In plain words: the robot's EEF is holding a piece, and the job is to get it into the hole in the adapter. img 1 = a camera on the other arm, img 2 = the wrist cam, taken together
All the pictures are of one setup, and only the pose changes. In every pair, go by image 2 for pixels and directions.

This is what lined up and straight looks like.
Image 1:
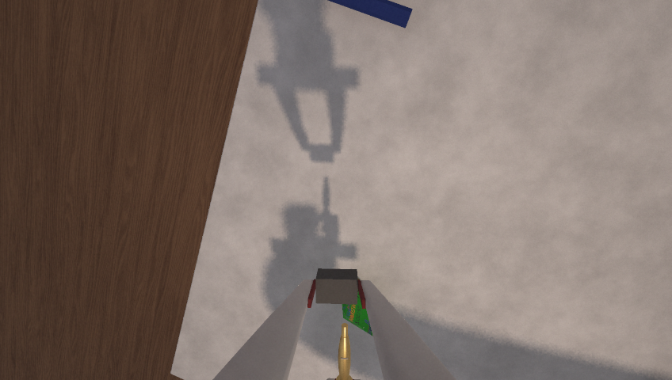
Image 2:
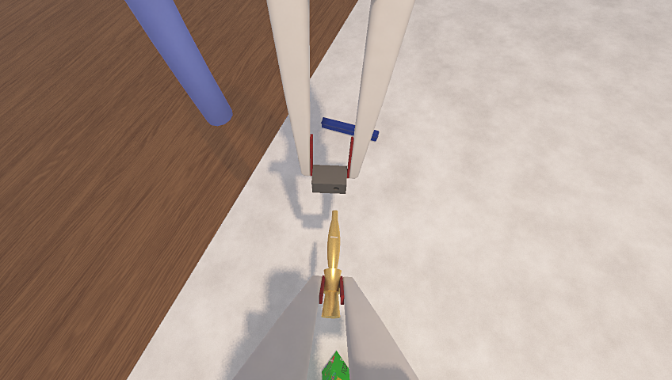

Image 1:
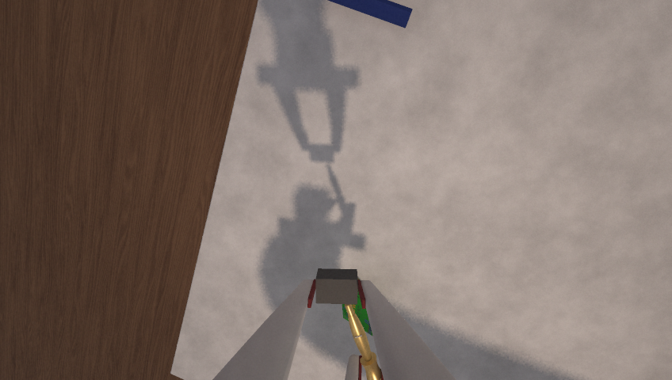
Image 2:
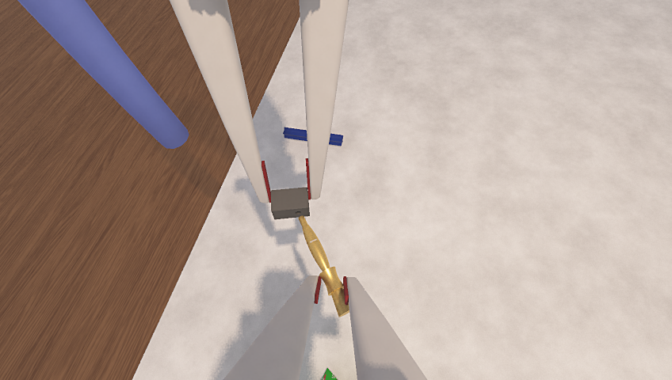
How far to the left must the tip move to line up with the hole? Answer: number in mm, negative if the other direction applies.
1.6
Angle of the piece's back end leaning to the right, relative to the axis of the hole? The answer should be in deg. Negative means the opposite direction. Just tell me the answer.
20
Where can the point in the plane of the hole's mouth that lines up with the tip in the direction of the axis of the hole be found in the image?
(300, 212)

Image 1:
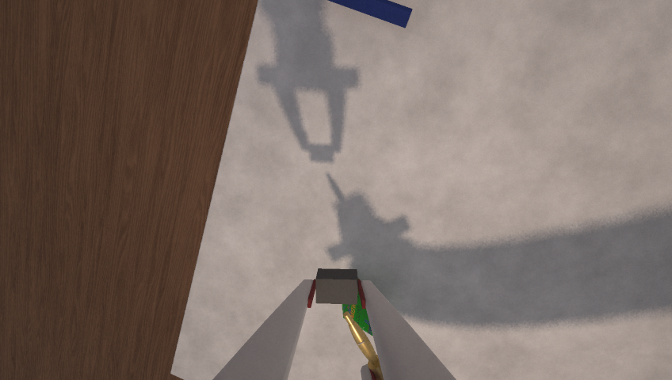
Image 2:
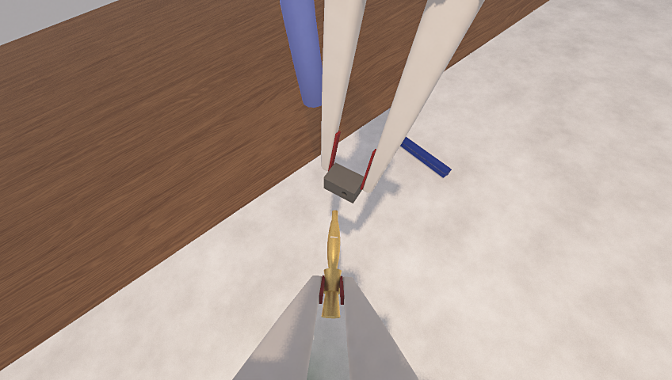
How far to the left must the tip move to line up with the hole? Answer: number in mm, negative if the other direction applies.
1.6
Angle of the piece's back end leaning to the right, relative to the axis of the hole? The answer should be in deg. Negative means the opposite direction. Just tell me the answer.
29
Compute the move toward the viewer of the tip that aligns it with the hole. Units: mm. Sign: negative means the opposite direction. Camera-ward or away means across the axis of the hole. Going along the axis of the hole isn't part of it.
3.9
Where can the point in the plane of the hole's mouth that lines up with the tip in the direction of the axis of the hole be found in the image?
(344, 197)

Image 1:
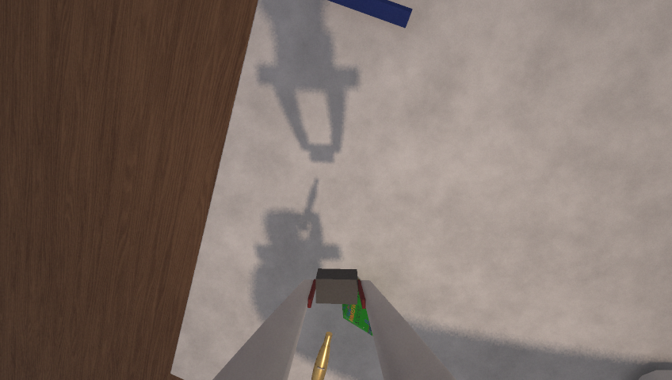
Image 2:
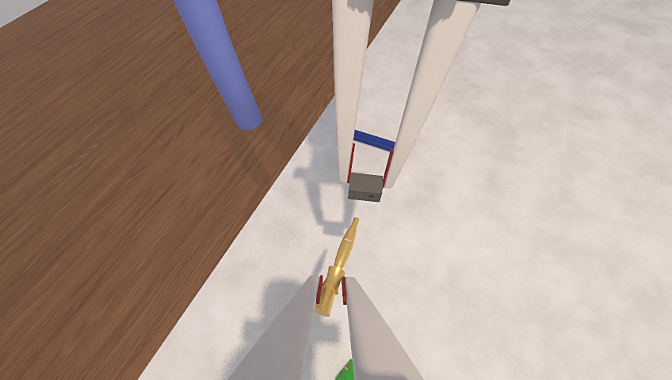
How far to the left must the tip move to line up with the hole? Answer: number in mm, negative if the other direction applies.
-9.2
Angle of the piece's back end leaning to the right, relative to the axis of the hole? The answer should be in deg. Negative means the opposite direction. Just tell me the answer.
-13
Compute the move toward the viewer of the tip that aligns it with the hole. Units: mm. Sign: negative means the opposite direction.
-4.1
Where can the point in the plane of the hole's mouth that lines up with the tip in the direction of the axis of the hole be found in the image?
(358, 192)

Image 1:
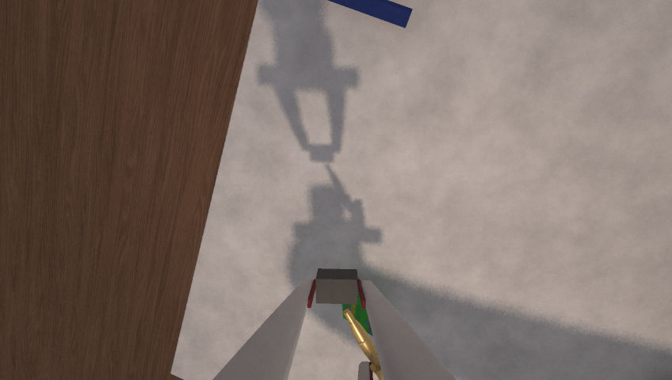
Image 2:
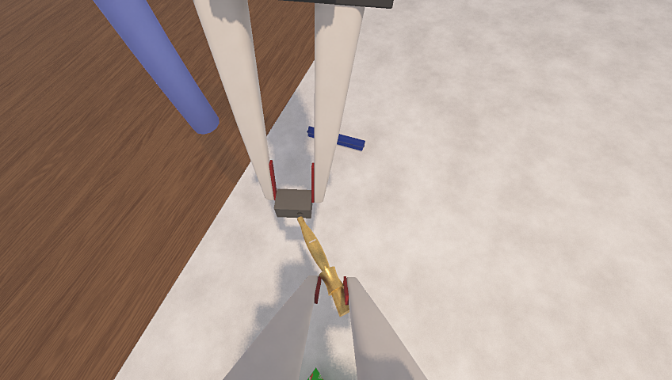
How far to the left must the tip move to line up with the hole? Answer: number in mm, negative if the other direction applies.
0.1
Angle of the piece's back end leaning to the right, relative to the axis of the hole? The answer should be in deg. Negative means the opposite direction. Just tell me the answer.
29
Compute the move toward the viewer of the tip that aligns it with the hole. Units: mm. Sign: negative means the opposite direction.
-4.5
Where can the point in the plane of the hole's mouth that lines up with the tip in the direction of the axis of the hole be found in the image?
(300, 211)

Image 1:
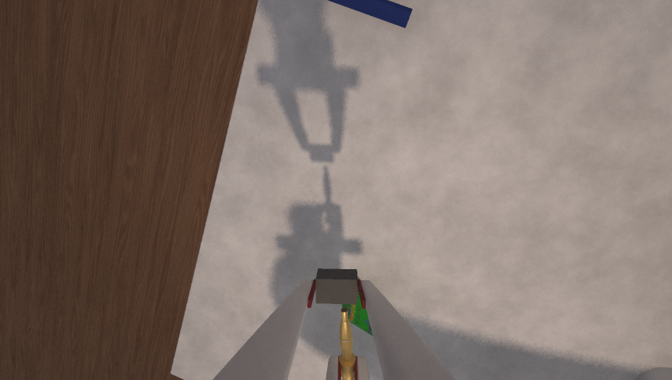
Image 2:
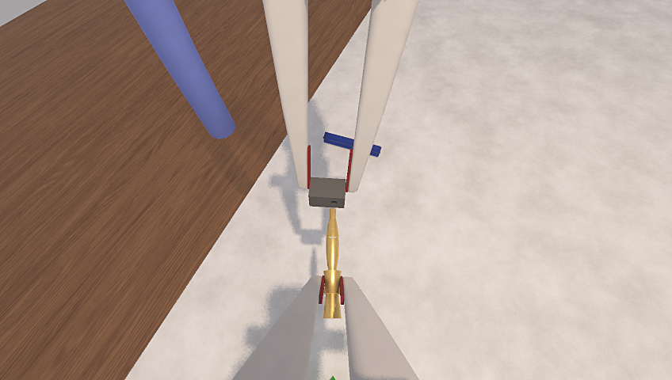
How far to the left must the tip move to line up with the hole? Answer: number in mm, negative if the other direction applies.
-0.5
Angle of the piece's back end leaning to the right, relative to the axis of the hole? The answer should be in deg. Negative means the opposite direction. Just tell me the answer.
4
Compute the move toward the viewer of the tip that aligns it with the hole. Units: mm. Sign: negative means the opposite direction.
-2.0
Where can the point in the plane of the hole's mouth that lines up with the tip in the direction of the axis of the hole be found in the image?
(333, 201)
